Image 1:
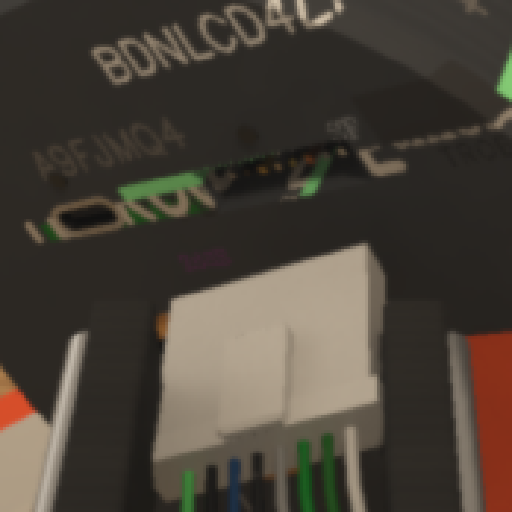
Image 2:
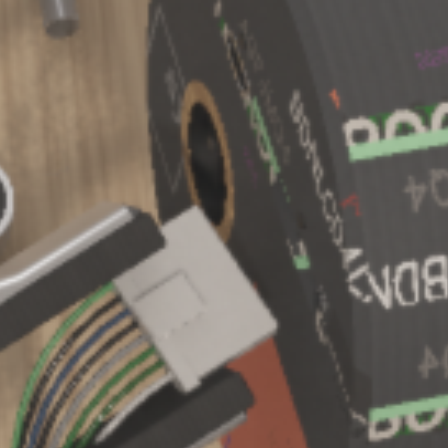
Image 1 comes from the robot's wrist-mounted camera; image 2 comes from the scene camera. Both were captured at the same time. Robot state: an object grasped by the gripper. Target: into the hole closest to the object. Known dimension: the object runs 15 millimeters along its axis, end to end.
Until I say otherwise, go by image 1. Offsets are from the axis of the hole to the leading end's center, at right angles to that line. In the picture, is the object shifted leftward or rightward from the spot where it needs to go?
It's shifted rightward.
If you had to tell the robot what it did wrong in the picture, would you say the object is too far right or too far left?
I'd say it's too far right.
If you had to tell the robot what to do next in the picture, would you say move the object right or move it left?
I'd say move it left.
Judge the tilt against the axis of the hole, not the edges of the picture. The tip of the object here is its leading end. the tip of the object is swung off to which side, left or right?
left
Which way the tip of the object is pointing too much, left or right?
It points too much to the left.
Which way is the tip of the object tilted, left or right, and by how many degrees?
Left, 20 degrees
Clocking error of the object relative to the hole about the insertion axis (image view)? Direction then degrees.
CW 12 deg
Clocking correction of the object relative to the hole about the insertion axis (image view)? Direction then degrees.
CCW 12 deg
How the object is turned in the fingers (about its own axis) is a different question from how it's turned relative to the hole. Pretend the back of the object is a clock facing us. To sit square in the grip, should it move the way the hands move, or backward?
It should move the way the hands move, 22°.
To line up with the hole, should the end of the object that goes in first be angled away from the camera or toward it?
toward
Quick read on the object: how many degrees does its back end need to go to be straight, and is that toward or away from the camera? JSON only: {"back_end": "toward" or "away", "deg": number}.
{"back_end": "away", "deg": 8}
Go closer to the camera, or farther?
Closer.
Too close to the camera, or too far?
Too far.
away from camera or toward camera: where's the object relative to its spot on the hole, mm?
away from camera, 4.2 mm
